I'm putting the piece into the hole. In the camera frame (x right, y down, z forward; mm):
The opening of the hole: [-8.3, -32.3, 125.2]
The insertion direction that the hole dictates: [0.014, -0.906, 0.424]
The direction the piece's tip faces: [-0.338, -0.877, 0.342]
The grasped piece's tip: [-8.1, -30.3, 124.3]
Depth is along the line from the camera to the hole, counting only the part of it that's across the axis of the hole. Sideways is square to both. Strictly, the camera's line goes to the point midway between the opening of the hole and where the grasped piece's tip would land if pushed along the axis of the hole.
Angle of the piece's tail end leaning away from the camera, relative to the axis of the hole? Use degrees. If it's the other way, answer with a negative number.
+2
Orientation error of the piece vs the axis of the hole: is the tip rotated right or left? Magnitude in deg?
21 degrees left
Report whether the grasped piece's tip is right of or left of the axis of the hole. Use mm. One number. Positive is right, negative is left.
+0.2
